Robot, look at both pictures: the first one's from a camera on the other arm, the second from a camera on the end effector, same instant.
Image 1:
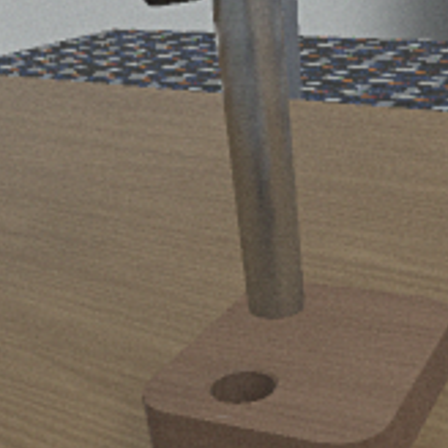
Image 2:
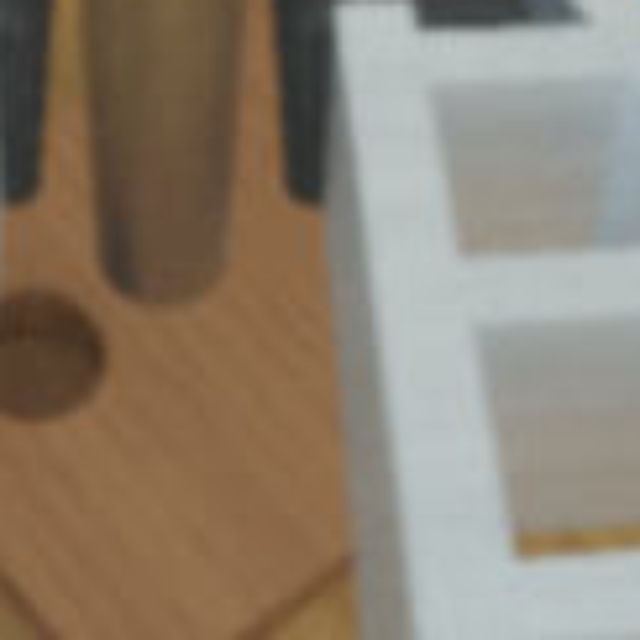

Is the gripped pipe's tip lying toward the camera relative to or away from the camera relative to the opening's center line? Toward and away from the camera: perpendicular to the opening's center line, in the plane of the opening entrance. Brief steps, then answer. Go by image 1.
Image 1: leading end at [276, 306], opening at [242, 384]
Image 2: leading end at [162, 247], opening at [30, 351]
Let g be the gap along the axis, d the offset away from image 1's camera, and s the offset to the right in image 1
s ≈ 8.2 mm
In image 1 it looks 14.9 mm out along the axis: 0.87 g + 0.5 d - 0.01 s = 14.9
In image 2 it looks 7.9 mm out along the axis: 0.36 g + 0.79 d - 0.49 s = 7.9
Solving: g = 11.6 mm, d = 9.8 mm
Answer: away
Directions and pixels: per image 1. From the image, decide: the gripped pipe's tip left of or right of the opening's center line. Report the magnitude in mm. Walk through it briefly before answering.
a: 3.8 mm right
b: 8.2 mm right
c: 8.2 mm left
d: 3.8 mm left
Leading end at [276, 306], opening at [242, 384]
Gap along the axis ≈ 11.8 mm
Pushed straight in, it lands at [280, 357]
Its miss has a component of 40.2 px right
Scale that way ≈ 4.93 px/mm
Offset = 40.2 / 4.93 = 8.2 mm
Answer: b
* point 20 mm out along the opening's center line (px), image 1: [232, 291]
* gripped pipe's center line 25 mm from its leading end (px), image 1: [264, 183]
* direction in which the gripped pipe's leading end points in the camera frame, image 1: [0.08, 0.83, 0.55]
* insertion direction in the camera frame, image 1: [0.06, 0.84, 0.54]
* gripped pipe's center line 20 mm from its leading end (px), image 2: [162, 142]
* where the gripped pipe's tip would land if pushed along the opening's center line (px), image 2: [159, 299]
